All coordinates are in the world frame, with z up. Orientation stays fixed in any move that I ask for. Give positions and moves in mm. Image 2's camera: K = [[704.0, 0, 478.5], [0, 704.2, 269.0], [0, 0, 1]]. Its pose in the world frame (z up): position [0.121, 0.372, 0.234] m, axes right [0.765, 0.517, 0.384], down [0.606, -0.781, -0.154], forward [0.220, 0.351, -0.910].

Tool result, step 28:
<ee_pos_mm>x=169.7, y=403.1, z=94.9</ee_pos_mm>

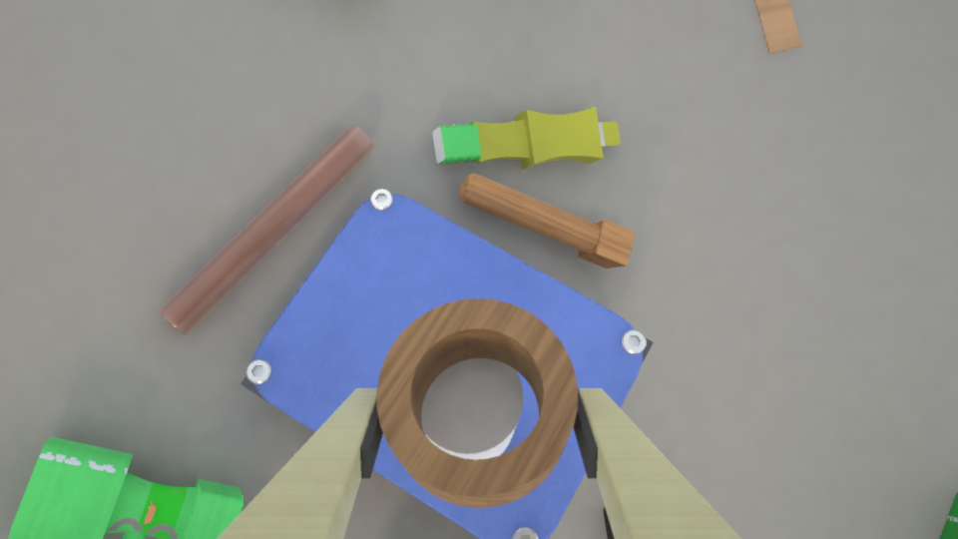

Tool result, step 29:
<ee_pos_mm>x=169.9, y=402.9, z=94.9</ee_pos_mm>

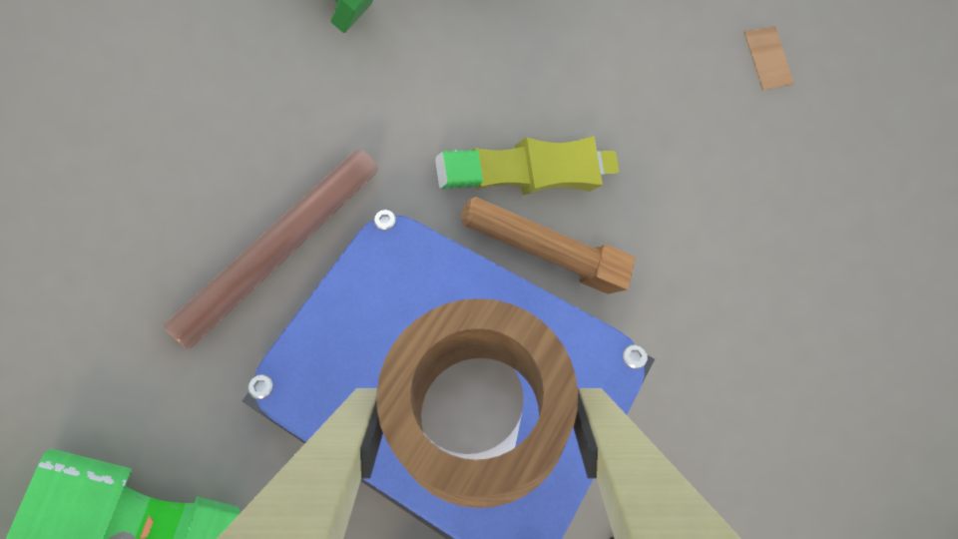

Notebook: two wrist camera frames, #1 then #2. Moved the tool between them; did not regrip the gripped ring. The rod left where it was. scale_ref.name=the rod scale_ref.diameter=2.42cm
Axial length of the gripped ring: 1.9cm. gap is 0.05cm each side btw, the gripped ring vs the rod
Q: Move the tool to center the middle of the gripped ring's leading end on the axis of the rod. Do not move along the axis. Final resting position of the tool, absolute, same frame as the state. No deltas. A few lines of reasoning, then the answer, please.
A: Now at x=169.9, y=402.9, z=94.9
Move by x=-3.9, y=2.2, z=-2.0
x: 169.9 - 3.9 = 166.0
y: 402.9 + 2.2 = 405.1
z: 94.9 - 2.0 = 92.9
=> x=166.0, y=405.1, z=92.9

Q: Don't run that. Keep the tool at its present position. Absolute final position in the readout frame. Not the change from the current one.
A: x=169.9, y=402.9, z=94.9
